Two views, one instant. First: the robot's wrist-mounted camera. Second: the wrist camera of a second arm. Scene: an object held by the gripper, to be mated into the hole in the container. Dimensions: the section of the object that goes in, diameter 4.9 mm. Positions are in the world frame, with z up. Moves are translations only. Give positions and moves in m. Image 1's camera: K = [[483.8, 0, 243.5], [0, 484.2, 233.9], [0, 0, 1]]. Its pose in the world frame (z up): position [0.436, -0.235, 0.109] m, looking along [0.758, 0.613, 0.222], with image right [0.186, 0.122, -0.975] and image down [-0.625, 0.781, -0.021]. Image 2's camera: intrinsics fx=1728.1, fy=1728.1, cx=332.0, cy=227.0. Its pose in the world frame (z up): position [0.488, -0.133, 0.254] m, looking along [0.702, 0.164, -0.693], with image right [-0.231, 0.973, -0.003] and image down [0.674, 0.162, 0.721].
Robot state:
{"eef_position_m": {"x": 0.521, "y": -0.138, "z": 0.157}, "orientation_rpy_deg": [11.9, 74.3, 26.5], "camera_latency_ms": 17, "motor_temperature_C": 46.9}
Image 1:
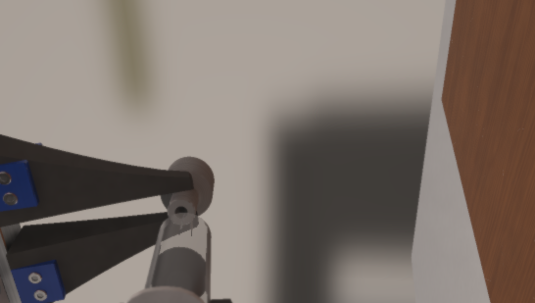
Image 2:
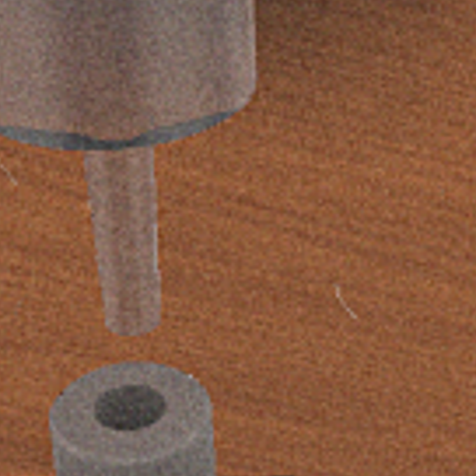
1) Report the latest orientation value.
[11.9, 74.3, 26.5]
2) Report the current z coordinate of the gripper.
0.157 m
